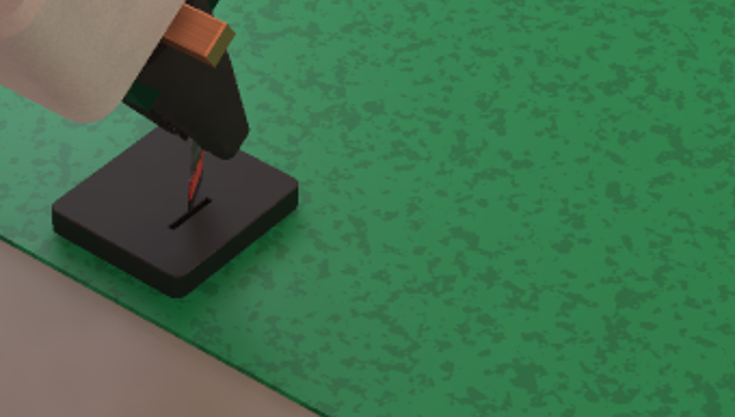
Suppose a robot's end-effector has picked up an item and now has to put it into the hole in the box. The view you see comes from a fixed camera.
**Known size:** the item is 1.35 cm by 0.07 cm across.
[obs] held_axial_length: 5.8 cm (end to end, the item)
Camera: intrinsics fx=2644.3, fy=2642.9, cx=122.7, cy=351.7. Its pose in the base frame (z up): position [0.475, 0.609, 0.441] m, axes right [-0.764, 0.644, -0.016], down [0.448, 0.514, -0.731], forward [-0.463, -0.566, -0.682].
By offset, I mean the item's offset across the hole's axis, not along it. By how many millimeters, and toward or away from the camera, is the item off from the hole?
4.0 mm away from the camera.
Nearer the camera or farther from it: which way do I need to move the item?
Nearer the camera.
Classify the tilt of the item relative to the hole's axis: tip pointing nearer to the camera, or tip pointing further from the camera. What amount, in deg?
0°
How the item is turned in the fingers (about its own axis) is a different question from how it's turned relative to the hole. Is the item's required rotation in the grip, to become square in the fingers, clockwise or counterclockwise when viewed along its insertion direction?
Clockwise
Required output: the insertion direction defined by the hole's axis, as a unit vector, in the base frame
[0.00, 0.00, -1.00]
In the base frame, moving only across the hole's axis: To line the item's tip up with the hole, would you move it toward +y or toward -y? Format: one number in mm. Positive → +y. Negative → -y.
2.2
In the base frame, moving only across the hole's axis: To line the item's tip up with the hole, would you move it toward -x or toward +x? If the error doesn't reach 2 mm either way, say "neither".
+x
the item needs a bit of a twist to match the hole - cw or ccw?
cw
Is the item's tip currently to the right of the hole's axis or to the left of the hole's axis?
right
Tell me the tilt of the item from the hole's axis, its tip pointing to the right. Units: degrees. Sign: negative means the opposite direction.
-2
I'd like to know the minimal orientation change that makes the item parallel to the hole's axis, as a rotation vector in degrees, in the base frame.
[2, 2, 0]
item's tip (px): (194, 196)
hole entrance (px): (190, 213)
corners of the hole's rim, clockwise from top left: (168, 226), (206, 197), (211, 200), (173, 229)
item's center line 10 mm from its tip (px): (196, 164)
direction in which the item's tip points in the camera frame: [-0.03, 0.73, 0.68]
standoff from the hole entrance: 2.2 mm
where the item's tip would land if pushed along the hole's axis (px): (194, 203)
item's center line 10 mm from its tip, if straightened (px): (194, 164)
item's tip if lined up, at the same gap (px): (190, 206)
